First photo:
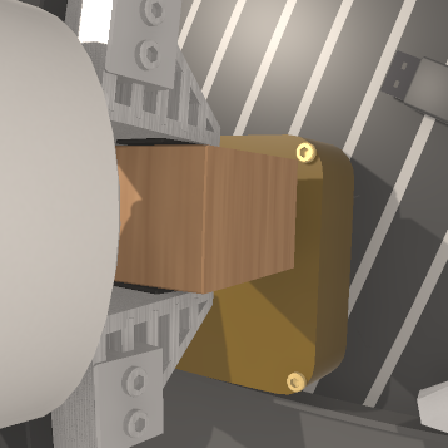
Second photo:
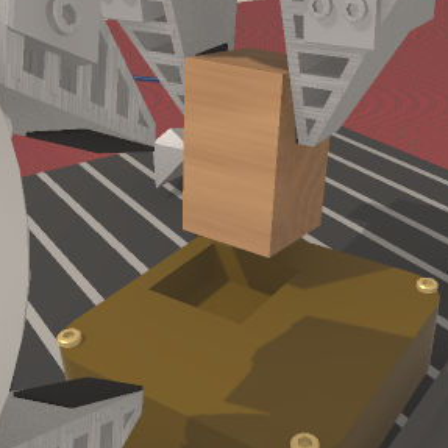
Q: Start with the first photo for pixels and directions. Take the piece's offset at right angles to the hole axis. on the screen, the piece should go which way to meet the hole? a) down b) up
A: b
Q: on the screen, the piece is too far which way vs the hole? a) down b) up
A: a
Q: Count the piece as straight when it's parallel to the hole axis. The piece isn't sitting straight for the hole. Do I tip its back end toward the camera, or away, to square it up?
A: Away
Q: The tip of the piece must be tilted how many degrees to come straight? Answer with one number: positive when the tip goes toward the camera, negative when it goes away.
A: +6°
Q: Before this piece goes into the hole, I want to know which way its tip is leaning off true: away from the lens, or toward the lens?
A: Away from the lens
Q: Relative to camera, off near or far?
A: Near
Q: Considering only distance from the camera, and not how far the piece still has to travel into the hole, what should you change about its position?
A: Move it farther from the camera
